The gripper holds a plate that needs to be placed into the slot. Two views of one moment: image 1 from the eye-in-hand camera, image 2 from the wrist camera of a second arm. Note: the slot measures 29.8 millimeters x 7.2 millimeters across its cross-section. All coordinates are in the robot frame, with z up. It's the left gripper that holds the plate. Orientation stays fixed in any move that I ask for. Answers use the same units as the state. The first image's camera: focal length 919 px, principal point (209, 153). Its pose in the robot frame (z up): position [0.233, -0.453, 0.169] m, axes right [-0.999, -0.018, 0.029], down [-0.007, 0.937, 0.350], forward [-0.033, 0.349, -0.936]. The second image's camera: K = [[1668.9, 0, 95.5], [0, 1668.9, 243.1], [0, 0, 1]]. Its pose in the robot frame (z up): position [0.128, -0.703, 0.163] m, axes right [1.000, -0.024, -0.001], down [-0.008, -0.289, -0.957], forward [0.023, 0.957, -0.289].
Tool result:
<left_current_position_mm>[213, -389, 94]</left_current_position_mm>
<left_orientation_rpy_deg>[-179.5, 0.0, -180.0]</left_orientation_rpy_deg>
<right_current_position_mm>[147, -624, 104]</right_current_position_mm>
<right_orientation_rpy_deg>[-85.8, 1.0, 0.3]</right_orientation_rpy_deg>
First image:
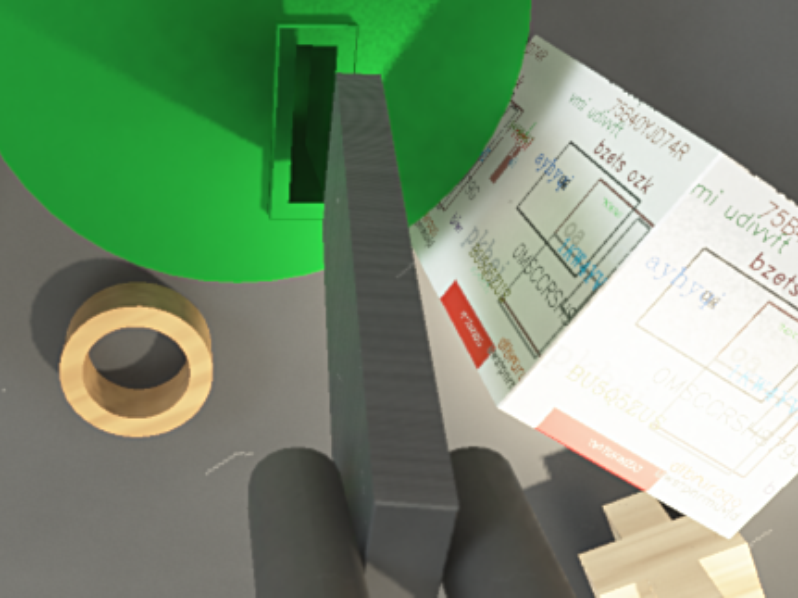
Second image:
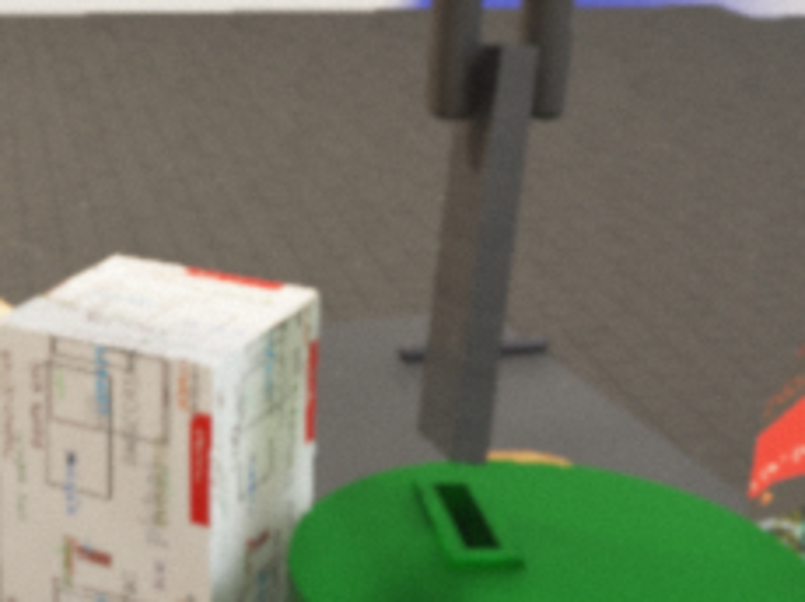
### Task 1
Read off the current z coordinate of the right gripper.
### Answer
104
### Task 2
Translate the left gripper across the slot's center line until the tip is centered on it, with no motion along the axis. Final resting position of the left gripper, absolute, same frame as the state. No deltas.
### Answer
[217, -389, 94]
